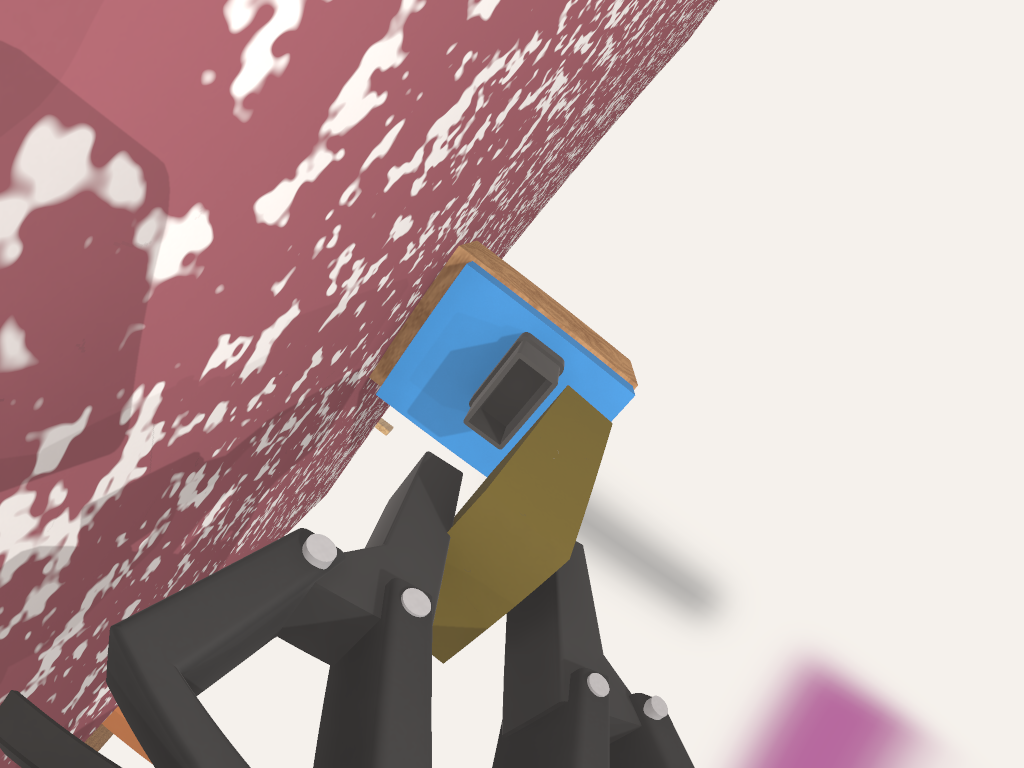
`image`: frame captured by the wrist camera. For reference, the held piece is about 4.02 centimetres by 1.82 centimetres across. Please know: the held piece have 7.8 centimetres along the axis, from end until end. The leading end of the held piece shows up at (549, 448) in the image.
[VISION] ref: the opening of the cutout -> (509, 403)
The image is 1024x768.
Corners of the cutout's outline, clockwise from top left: (519, 358), (552, 383), (499, 444), (468, 421)
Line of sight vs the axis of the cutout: 23°
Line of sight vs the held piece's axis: 23°
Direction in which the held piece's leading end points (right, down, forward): [0.27, -0.22, 0.94]
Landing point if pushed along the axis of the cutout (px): (560, 375)
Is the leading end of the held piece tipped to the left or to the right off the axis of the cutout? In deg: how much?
Right, 9°
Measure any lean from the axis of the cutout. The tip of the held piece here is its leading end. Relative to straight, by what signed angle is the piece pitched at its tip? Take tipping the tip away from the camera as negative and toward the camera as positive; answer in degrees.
-4°
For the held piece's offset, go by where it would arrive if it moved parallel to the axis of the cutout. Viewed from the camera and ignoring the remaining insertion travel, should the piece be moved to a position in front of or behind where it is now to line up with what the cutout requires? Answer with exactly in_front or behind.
behind
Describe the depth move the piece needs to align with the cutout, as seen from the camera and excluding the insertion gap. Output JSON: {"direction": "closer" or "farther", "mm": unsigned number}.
{"direction": "farther", "mm": 19.8}
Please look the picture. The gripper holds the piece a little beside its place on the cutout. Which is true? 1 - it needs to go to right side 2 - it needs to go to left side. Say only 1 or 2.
2
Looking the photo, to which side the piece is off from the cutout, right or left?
Right
